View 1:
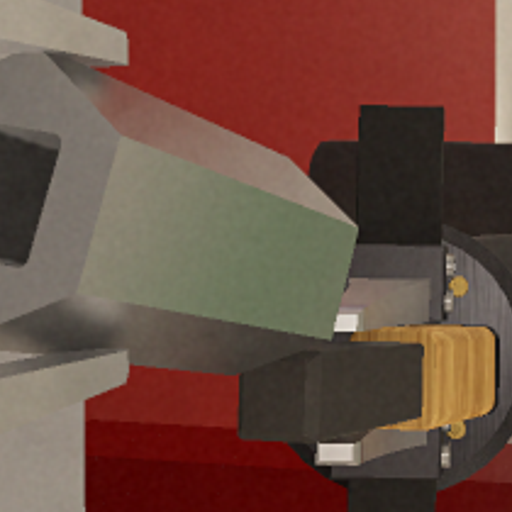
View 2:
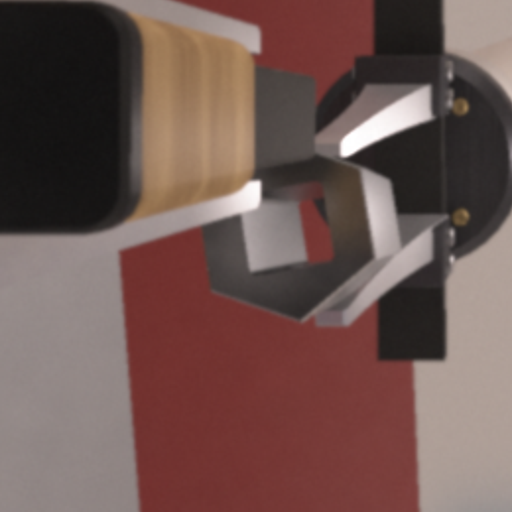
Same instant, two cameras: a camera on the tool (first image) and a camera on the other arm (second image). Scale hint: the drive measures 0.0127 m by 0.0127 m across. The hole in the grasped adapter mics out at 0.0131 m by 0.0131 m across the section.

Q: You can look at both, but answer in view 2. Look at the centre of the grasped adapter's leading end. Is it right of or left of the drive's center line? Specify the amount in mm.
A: 0 mm

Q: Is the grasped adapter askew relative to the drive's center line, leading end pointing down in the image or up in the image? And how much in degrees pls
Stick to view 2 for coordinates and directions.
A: Up, 6°

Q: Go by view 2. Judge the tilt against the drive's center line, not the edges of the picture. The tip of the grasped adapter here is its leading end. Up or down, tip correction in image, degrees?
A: Down 6°

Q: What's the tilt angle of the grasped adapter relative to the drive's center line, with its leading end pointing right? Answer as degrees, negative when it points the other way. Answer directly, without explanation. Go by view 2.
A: 3

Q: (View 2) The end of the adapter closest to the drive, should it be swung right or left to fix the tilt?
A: It should be swung left.

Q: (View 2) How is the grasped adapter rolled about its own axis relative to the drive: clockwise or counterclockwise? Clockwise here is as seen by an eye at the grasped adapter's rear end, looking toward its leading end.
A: Clockwise

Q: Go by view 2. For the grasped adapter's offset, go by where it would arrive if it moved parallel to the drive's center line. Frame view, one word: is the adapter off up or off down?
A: down

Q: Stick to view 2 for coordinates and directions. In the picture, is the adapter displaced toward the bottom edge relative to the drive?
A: Yes

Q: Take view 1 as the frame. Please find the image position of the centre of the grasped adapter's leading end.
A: (263, 265)

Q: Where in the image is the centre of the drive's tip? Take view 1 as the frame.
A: (273, 395)

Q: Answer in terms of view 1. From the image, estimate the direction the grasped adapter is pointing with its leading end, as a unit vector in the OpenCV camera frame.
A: [0.34, 0.21, 0.92]

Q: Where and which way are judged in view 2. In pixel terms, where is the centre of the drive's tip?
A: (276, 117)

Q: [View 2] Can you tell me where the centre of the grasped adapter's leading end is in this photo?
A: (286, 228)

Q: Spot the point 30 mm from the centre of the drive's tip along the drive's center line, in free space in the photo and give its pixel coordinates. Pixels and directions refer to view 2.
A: (318, 117)

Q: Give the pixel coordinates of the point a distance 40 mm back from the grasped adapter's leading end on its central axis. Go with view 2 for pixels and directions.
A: (327, 227)

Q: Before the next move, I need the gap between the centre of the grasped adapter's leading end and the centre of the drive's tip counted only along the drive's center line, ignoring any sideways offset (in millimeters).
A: 5 mm

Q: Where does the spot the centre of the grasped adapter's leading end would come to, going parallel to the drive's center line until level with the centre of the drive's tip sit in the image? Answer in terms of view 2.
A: (278, 232)

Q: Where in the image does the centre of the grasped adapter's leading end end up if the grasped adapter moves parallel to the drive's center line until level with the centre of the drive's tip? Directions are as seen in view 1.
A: (281, 267)
